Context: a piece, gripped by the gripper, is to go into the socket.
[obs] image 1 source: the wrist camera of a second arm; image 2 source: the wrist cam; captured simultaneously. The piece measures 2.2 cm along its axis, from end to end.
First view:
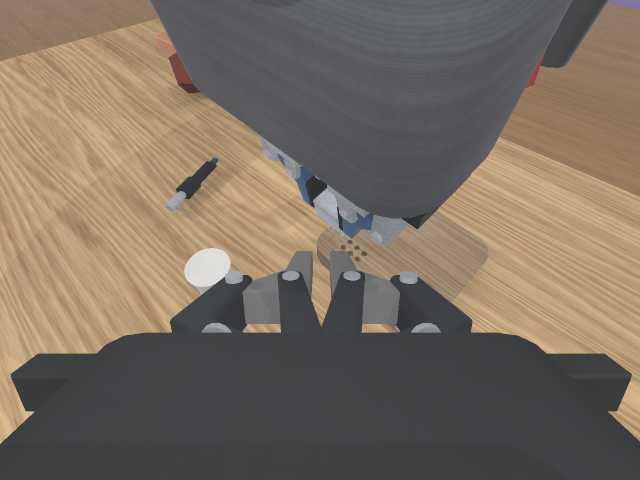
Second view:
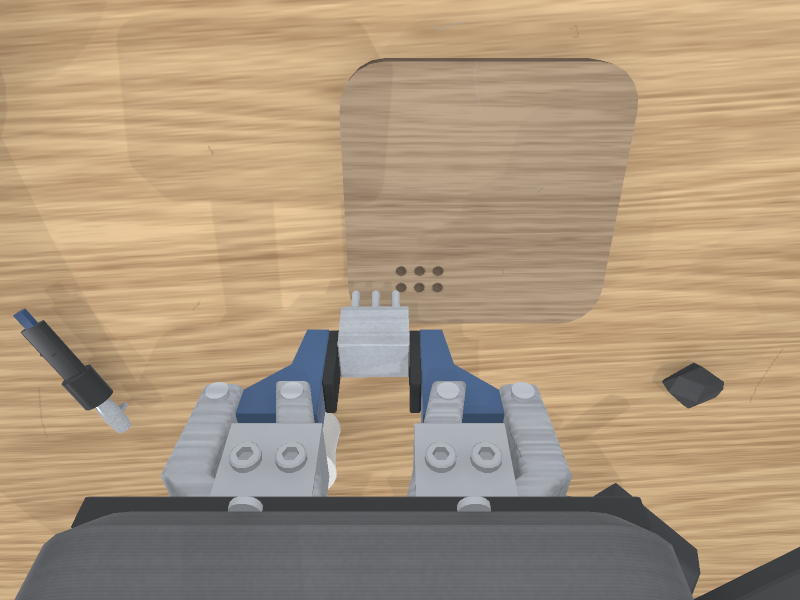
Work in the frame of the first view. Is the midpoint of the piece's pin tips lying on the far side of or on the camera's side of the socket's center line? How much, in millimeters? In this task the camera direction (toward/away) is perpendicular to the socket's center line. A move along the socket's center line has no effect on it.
Far side, 6.4 mm
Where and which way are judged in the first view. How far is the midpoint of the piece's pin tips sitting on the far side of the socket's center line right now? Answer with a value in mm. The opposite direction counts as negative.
6.4
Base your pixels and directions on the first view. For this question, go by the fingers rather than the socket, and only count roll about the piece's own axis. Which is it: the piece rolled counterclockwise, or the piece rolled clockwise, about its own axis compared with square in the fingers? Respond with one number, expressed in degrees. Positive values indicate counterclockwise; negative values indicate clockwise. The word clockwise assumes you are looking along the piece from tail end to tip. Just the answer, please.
0
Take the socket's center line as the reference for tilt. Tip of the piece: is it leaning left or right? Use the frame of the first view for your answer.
Right.
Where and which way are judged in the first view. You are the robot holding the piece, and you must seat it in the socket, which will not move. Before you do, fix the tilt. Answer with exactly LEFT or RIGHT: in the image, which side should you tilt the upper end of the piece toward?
RIGHT
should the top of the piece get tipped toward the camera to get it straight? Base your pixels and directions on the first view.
no
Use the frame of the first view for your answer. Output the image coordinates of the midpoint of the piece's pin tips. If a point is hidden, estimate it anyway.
(338, 225)
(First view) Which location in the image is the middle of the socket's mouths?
(353, 250)
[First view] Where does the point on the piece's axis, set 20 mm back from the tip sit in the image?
(334, 203)
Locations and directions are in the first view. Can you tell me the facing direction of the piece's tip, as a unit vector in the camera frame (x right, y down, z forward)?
[0.14, 0.45, 0.88]
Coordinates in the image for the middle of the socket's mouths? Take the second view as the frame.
(419, 279)
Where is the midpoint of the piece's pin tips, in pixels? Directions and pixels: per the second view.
(376, 301)
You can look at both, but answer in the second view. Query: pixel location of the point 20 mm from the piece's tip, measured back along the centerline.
(374, 357)
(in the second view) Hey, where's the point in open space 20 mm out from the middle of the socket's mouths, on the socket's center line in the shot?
(422, 316)
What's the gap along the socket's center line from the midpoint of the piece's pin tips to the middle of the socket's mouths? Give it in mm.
10.8 mm
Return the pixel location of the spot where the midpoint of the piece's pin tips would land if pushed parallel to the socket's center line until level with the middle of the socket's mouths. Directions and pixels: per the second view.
(377, 282)
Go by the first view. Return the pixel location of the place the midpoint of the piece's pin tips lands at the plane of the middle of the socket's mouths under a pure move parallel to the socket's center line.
(337, 237)
